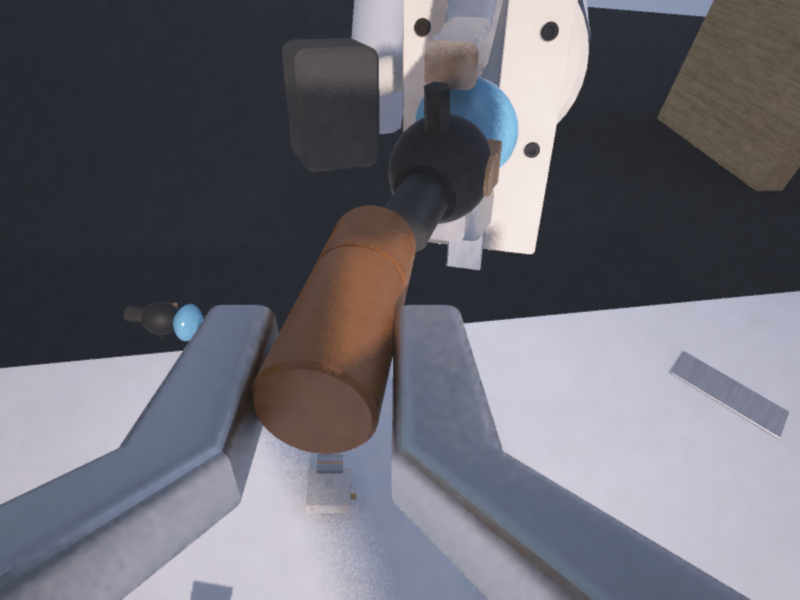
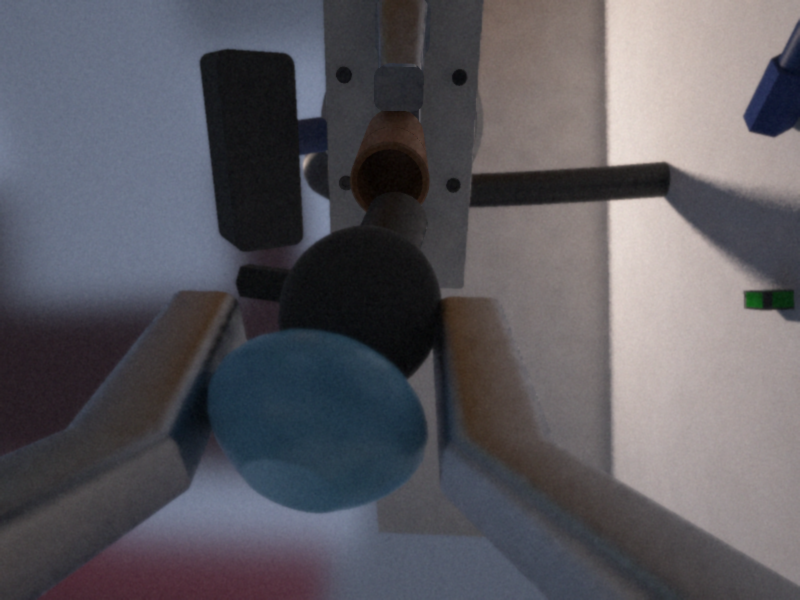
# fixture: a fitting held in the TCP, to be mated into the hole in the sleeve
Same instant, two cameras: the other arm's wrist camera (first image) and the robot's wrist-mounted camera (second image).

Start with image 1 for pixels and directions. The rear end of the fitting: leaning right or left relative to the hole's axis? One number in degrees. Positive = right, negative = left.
11
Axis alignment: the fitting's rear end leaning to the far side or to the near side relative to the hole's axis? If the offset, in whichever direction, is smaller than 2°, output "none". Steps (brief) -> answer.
Tip at (401, 232)
30 mm back along its center line: (451, 152)
If it were straight, that would be at (417, 174)
The difference has a component of 33.5 px to the near side
At about 4.25 px/mm, that's 33.5 / 4.25 = 7.9 mm
Its rear end leans asin(7.9 / 30) = 15° that way, so its tip points to the far side
Answer: near side
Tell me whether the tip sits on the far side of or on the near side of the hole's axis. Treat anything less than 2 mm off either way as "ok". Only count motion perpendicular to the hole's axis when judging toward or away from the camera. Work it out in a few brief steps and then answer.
Image 1: tip at (401, 232), hole at (374, 243)
Image 2: tip at (398, 217), hole at (389, 182)
Let g be the gap along the axis, d the offset away from image 1's camera, and s the offset to the right in image 1
s ≈ 4.0 mm
In image 1 it looks 3.7 mm out along the axis: 0.5 g - 0.86 d + 0.04 s = 3.7
In image 2 it looks 2.1 mm across the axis (right is positive): 0.92 d + 0.38 s = 2.1
Solving: g = 8.2 mm, d = 0.6 mm
Answer: ok
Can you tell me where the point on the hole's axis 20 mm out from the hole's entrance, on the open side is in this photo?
(391, 197)
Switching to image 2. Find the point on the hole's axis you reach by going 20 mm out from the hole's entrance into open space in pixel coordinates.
(385, 221)
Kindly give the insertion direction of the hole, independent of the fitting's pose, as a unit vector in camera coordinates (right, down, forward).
[0.01, -0.48, 0.87]
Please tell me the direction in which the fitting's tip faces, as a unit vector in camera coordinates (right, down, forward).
[0.22, -0.67, 0.70]
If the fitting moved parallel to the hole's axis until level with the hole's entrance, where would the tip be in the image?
(398, 202)
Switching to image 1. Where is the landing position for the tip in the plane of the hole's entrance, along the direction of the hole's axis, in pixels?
(395, 253)
